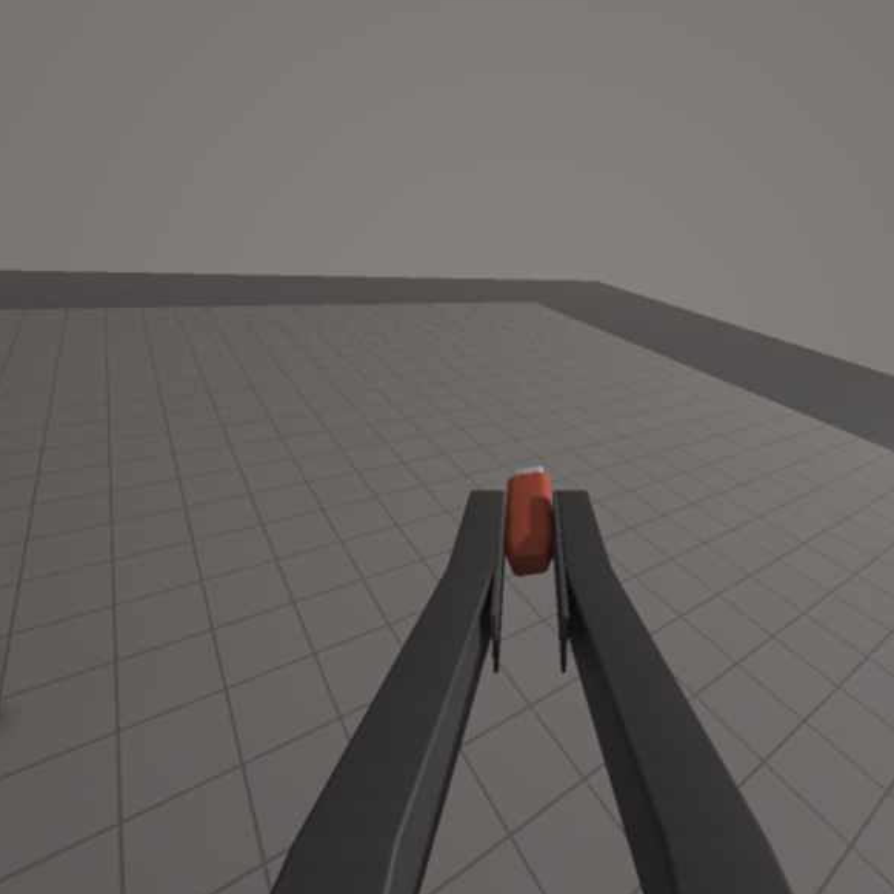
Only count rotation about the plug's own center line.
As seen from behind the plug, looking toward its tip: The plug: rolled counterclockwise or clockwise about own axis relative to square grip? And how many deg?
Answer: Counterclockwise, 11 degrees
